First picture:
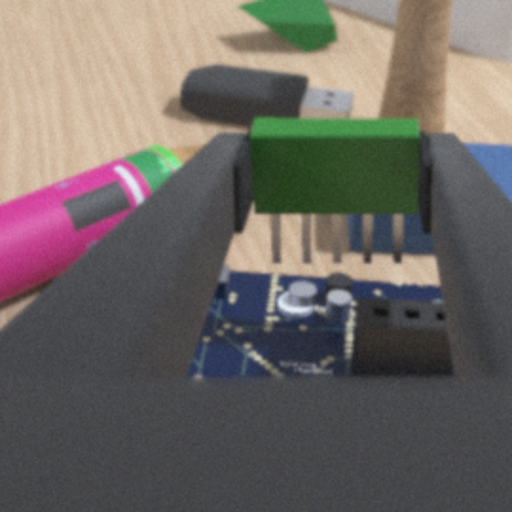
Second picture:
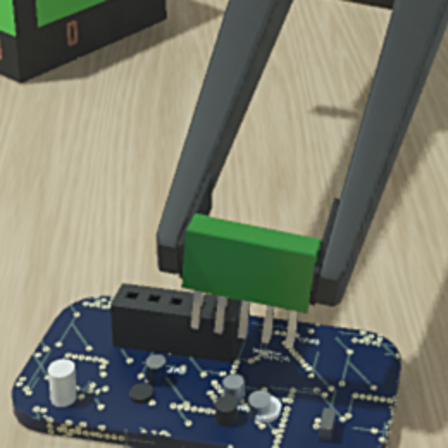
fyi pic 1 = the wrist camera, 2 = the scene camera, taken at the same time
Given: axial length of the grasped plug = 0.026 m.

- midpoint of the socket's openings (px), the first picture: (443, 315)
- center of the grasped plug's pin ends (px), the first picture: (337, 261)
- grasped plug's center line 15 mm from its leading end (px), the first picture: (336, 185)
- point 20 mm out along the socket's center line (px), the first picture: (458, 208)
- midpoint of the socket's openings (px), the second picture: (177, 300)
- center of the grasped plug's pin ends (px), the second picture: (242, 335)
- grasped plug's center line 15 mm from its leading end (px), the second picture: (249, 277)
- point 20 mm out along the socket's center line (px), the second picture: (174, 226)
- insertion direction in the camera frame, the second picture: [-0.07, 0.90, 0.42]
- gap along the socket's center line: 2.0 mm
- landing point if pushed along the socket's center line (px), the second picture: (242, 343)
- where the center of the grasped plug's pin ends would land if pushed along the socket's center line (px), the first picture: (336, 271)

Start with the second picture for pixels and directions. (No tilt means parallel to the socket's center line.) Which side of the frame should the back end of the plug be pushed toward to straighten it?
Left

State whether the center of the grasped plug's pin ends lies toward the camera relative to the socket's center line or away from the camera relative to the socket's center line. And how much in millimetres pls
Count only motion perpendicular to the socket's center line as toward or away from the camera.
toward, 15.1 mm

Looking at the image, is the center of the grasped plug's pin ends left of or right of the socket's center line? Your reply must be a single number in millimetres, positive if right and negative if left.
13.8

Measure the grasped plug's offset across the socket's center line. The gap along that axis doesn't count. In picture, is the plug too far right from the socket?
Yes
